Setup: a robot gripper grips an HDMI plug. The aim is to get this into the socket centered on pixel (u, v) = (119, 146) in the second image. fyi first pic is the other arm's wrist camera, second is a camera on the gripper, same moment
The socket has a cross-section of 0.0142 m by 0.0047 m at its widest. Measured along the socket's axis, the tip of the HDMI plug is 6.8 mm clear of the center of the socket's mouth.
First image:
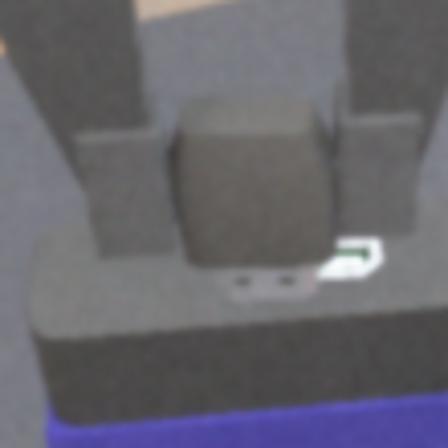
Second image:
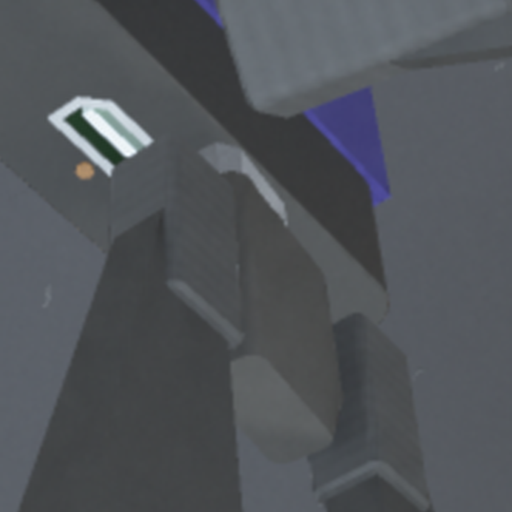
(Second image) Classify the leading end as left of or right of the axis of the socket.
Right
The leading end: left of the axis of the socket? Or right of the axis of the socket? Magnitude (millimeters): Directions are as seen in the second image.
13.8 mm right
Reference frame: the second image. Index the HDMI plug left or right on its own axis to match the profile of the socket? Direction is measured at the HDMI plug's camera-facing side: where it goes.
Left
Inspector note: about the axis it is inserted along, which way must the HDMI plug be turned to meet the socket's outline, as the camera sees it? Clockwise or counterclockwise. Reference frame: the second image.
counterclockwise
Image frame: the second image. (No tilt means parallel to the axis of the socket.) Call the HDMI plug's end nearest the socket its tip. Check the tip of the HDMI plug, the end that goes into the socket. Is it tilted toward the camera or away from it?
Toward the camera
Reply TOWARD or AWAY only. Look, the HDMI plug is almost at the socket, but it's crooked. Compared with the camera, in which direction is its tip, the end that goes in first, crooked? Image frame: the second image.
TOWARD
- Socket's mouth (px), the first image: (325, 260)
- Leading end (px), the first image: (268, 289)
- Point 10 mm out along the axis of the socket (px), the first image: (323, 213)
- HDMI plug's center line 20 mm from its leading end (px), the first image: (255, 187)
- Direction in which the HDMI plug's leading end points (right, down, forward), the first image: [-0.02, 0.72, 0.70]
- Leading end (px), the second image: (244, 183)
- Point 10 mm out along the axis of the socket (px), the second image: (118, 204)
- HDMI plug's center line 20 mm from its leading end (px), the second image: (258, 315)
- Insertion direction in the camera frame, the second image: [0.00, -0.63, 0.78]
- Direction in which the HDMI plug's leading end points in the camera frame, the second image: [-0.02, -0.65, 0.76]
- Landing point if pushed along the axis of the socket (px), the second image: (241, 145)
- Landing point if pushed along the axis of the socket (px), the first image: (270, 320)
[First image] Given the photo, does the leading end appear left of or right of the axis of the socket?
Left
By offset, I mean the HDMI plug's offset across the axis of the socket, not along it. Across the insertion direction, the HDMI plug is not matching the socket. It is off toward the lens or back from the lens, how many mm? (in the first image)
Toward the lens, 11.1 mm.
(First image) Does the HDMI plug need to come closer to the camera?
No.
